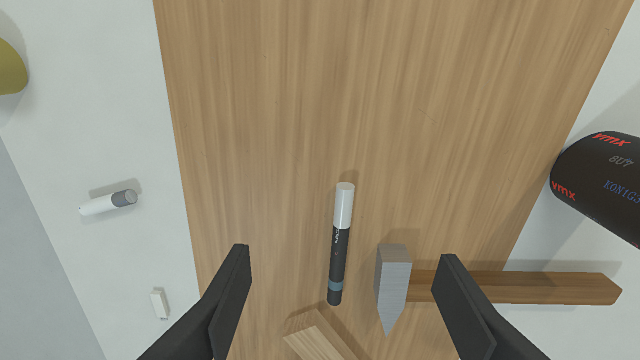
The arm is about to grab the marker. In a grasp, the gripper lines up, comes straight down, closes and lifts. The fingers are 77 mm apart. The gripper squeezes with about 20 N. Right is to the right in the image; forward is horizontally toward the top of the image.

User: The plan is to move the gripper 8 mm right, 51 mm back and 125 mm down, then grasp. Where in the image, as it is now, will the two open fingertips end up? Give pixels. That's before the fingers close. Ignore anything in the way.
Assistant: (301, 209) and (385, 213)

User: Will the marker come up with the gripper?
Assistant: Yes

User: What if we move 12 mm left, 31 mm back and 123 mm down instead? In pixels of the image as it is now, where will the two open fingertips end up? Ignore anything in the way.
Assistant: (277, 191) and (364, 195)
